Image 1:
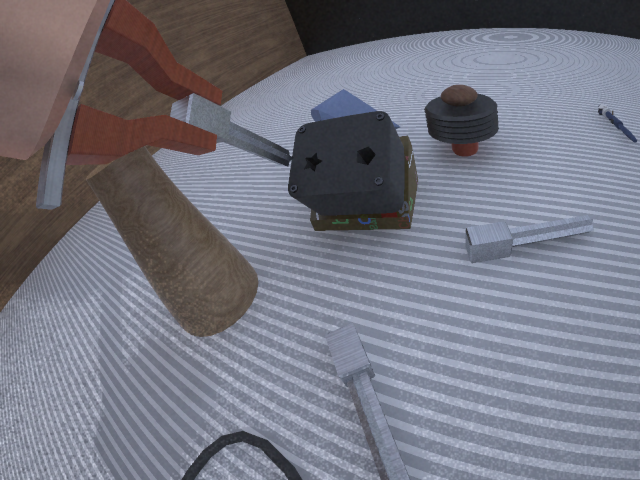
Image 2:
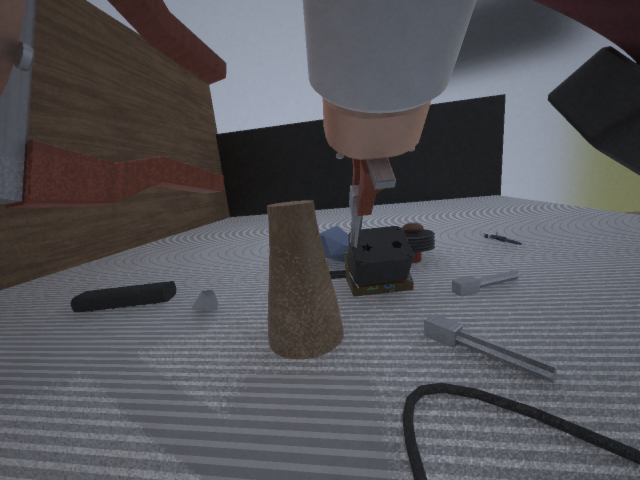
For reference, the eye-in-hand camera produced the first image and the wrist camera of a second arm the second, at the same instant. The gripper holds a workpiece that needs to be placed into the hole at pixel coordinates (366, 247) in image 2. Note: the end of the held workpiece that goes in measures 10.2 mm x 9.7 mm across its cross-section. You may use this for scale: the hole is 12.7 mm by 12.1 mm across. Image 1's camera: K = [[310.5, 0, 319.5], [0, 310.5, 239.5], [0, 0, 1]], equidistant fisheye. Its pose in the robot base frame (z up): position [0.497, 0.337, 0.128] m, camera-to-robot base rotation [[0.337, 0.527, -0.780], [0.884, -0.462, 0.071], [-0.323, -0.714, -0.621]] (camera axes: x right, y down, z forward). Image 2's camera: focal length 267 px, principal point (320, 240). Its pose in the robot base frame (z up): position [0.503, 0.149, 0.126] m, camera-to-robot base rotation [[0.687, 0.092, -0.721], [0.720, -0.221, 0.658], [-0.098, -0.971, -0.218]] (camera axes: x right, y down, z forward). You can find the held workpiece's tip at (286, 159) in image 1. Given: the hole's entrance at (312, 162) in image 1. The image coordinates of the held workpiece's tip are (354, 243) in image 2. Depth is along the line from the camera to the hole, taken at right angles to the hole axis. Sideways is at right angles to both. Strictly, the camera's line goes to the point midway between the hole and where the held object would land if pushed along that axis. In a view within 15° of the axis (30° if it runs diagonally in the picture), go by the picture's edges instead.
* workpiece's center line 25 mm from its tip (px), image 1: (259, 146)
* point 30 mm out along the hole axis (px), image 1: (284, 137)
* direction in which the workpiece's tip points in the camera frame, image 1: [0.46, 0.04, 0.88]
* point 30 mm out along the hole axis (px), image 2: (369, 226)
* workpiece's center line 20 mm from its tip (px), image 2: (355, 232)
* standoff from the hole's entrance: 7.4 mm
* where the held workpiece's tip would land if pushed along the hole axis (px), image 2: (354, 248)
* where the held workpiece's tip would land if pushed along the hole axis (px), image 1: (292, 164)
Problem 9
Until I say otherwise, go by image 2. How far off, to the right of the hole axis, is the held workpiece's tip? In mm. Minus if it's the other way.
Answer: -13.1
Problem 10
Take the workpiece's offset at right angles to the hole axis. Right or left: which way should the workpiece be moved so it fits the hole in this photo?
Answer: right
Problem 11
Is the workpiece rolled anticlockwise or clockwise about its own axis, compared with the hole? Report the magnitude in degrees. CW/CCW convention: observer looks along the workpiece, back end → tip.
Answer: 0°
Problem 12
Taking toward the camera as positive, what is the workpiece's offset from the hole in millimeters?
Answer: 2.9 mm
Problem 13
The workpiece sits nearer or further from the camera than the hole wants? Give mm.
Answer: Nearer, 2.9 mm.
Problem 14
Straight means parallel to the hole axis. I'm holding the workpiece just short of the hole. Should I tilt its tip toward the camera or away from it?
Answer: Toward the camera.
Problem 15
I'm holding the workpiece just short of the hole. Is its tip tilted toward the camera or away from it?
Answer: Away from the camera.
